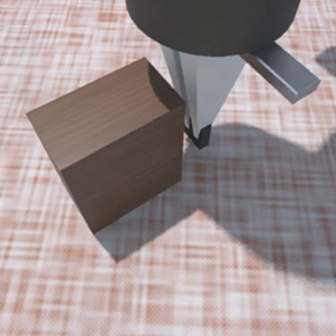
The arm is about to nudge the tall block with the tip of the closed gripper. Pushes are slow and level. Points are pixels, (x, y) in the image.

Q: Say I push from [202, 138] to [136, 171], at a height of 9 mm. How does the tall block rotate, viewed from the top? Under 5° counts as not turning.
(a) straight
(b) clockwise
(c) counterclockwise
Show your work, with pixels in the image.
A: In the image, it goes mostly left.
The center of mass is at [116, 152]. Projected to the push's height, it's at [122, 178].
The push's line passes through the center of mass.
Pushing left, through the center of mass, slides it with almost no turn.
Answer: a
